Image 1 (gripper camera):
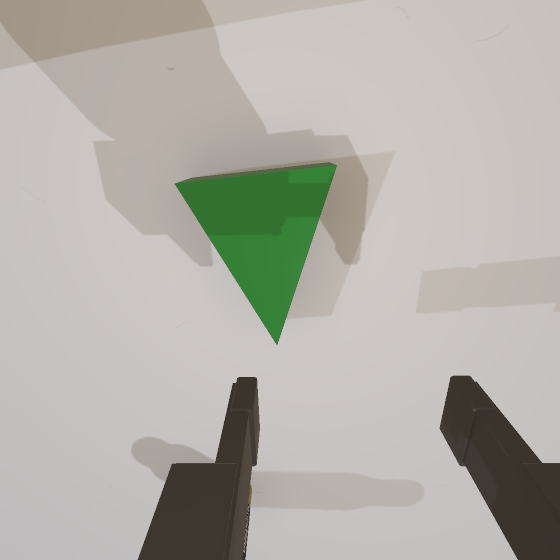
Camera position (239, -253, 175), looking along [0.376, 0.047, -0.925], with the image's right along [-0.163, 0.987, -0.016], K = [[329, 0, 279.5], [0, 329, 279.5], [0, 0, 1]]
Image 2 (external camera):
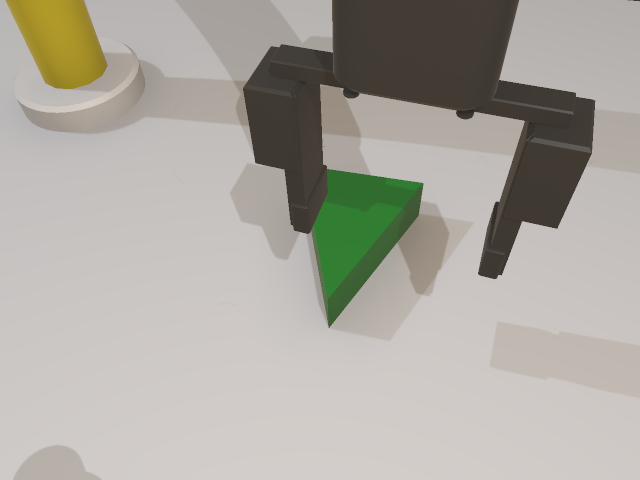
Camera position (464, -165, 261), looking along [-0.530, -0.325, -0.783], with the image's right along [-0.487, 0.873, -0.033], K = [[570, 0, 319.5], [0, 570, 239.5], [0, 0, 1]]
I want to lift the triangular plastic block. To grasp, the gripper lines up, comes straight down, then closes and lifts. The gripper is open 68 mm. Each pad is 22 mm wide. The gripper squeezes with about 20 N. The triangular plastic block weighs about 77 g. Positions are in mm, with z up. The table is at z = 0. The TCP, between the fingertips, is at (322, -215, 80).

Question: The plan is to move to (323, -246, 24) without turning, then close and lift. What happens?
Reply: It's held firmly, and lifts cleanly.
